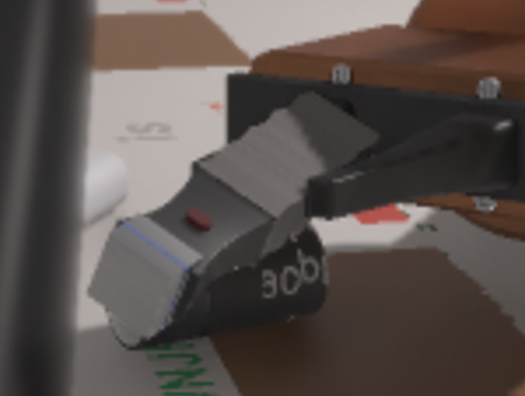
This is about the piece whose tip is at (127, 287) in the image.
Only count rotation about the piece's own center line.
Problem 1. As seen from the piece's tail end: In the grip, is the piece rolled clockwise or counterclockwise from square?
counterclockwise
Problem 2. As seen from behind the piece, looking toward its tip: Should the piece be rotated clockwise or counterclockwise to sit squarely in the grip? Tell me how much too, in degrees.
clockwise, 27.7°
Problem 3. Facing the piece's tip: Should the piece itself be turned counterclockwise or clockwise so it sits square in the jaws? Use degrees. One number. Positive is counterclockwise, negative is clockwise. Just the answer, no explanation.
27.7
